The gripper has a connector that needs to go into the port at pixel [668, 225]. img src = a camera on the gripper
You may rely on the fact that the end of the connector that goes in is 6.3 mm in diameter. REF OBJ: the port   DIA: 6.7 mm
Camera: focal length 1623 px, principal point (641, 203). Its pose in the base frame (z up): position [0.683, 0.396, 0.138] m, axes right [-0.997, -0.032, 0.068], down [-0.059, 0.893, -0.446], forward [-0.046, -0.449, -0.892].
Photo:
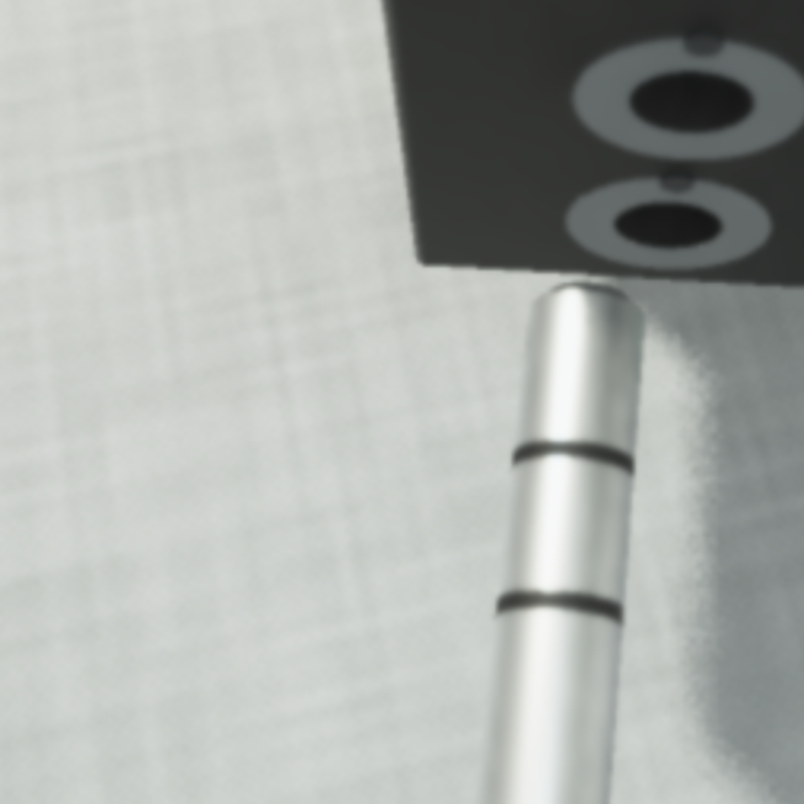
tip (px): (588, 298)
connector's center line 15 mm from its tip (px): (563, 573)
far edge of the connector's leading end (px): (588, 313)
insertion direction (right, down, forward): [0.03, -0.89, 0.45]
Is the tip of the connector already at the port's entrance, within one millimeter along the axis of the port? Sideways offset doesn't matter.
no
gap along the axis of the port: 8.5 mm
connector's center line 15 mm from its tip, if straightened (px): (574, 573)
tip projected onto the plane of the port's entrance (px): (595, 159)
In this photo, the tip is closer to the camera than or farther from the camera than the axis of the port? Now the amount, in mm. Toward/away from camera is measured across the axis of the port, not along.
8.1 mm closer
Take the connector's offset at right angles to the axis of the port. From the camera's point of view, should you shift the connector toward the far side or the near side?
The far side
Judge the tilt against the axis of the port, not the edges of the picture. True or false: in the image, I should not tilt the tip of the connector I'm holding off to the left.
False
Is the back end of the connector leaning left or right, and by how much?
Left, 2°
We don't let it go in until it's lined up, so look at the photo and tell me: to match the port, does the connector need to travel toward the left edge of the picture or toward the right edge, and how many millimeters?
Toward the right edge, 4.4 mm
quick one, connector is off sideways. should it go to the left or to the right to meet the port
to the right
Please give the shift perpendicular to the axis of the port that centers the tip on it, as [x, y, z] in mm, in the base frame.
[-4.8, 0.0, -7.9]
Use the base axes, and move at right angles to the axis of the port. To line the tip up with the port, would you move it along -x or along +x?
-x
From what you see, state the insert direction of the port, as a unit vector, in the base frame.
[0.00, -1.00, 0.00]
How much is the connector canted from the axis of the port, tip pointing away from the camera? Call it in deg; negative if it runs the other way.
-1
